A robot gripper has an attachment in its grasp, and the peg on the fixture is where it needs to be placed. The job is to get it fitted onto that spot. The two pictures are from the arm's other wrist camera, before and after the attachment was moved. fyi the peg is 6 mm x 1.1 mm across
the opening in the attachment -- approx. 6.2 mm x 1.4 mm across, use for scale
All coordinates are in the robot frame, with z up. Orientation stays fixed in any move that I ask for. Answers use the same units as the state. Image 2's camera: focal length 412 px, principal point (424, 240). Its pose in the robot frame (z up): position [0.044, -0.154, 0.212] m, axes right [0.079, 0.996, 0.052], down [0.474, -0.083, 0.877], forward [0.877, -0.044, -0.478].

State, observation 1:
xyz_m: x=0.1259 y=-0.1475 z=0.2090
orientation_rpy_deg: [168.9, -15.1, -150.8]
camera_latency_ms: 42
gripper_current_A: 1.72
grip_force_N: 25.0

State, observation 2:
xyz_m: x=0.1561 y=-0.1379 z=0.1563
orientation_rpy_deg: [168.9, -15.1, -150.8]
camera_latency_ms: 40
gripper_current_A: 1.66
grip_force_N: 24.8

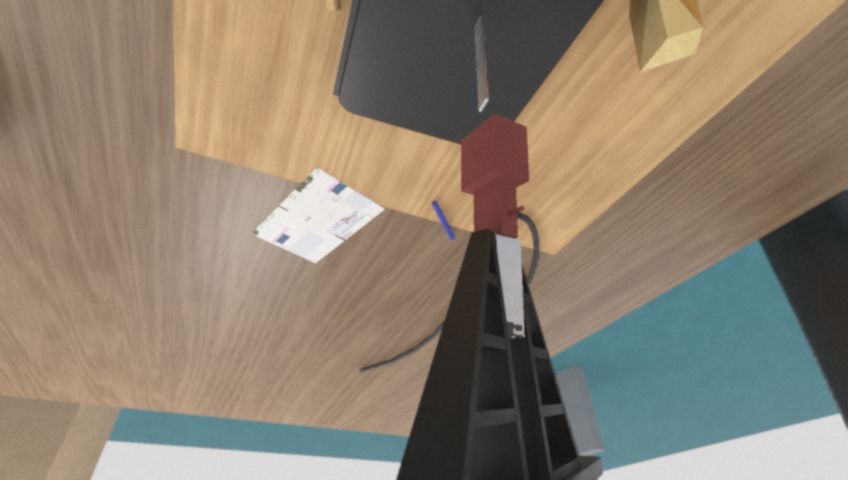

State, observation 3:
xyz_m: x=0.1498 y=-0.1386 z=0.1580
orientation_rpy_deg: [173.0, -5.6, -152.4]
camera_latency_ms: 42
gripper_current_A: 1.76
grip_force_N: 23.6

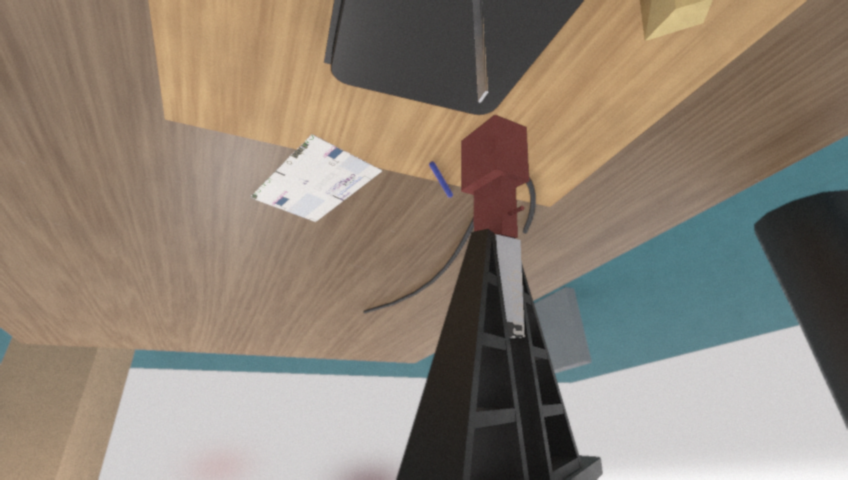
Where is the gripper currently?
x=0.1498 y=-0.1386 z=0.1580
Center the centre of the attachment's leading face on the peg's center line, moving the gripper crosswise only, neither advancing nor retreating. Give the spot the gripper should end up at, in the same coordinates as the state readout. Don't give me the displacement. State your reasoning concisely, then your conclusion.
Now at x=0.1498 y=-0.1386 z=0.1580
Move by x=0.0037 y=-0.0020 z=-0.0007
x: 0.1498 + 0.0037 = 0.1535
y: -0.1386 - 0.0020 = -0.1406
z: 0.1580 - 0.0007 = 0.1573
Final answer: x=0.1535 y=-0.1406 z=0.1573
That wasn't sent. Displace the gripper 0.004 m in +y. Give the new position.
x=0.1498 y=-0.1346 z=0.1580
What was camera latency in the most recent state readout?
42 ms
